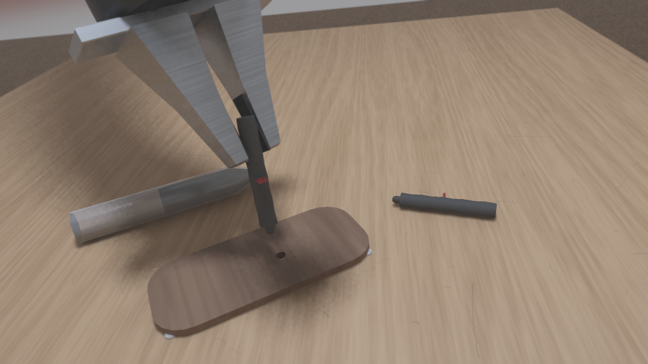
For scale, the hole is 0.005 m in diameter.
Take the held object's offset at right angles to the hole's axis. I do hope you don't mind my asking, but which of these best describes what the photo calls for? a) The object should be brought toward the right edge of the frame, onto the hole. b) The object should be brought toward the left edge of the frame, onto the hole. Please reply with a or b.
a
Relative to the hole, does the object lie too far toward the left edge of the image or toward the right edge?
It lies too far toward the left edge.
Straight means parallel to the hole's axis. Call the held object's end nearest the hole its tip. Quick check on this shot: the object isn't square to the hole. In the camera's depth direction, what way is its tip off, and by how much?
Toward the camera, 16°
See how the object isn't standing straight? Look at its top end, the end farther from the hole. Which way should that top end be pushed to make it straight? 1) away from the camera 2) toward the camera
2
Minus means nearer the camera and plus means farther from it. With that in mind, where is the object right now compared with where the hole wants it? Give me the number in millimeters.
-4.6 mm
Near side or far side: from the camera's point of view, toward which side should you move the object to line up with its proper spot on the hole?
Far side
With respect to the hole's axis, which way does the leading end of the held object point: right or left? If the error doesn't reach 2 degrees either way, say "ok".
ok
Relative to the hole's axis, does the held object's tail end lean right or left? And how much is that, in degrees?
0 degrees
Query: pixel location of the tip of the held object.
(270, 233)
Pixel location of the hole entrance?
(280, 255)
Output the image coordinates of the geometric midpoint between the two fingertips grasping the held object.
(255, 156)
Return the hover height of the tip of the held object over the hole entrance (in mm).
18.5
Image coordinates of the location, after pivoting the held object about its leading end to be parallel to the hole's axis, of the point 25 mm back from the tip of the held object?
(261, 190)
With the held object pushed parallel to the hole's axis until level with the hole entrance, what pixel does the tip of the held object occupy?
(277, 262)
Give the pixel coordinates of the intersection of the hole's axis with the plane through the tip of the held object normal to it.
(274, 226)
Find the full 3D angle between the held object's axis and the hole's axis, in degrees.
16
